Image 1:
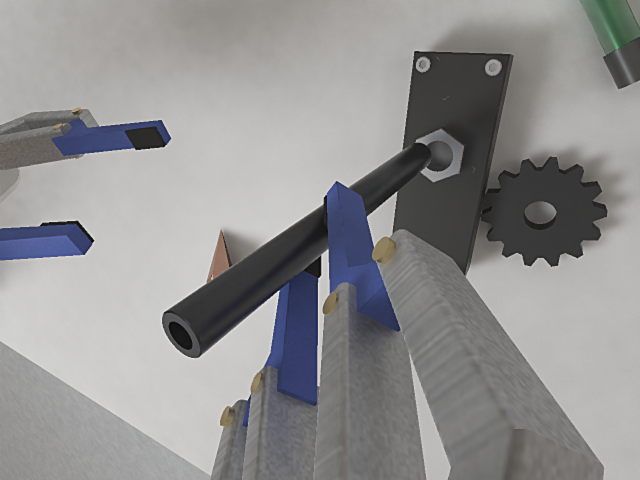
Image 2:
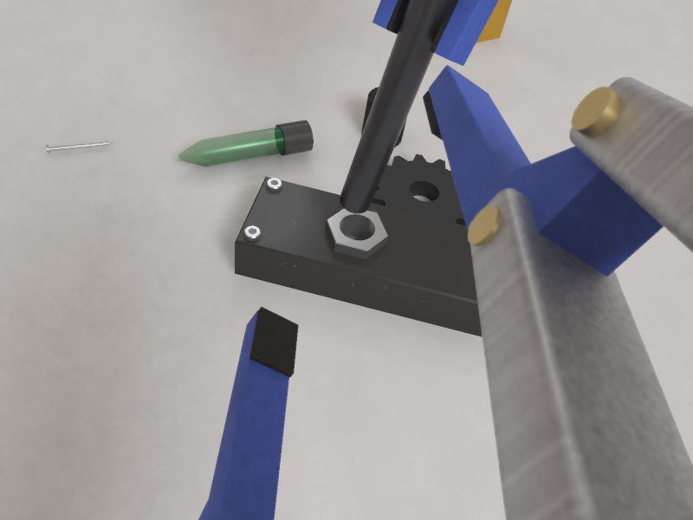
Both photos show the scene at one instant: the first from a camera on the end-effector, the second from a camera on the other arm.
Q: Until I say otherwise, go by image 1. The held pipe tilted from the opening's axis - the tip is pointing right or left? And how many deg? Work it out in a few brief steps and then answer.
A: Tip at [418, 155]
50 mm back along its center line: [366, 195]
If it were straight, that would be at [379, 180]
The difference has a component of 13.0 px left
At about 2.72 px/mm, that's 13.0 / 2.72 = 4.8 mm
Its tail end leans asin(4.8 / 50) = 6° that way, so its tip points right
Answer: 6° right
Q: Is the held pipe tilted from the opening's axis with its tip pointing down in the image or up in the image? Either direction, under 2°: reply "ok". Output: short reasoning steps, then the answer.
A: Tip at [418, 155]
50 mm back along its center line: [366, 195]
If it were straight, that would be at [379, 180]
The difference has a component of 17.2 px down in the image
At about 2.8 px/mm, that's 17.2 / 2.8 = 6.1 mm
Its tail end leans asin(6.1 / 50) = 7° that way, so its tip points up in the image
Answer: up
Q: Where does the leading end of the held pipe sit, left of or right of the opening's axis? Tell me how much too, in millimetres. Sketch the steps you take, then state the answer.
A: Tip at [418, 155], opening at [437, 156]
Gap along the axis ≈ 17.9 mm
Pushed straight in, it lands at [428, 149]
Its miss has a component of 9.5 px left
Scale that way ≈ 2.12 px/mm
Offset = 9.5 / 2.12 = 4.5 mm
Answer: 4.5 mm left
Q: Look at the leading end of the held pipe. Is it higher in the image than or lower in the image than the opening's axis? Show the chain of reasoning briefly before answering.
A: Tip at [418, 155], opening at [437, 156]
Gap along the axis ≈ 17.9 mm
Pushed straight in, it lands at [428, 149]
Its miss has a component of 5.9 px up in the image
Scale that way ≈ 2.12 px/mm
Offset = 5.9 / 2.12 = 2.8 mm
Answer: higher
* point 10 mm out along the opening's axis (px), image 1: [432, 160]
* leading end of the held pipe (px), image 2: [354, 201]
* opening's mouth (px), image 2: [357, 227]
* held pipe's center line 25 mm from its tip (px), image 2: [372, 156]
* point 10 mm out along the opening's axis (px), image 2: [360, 209]
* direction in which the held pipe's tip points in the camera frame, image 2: [-0.23, 0.56, 0.80]
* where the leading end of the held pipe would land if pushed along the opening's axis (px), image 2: [348, 233]
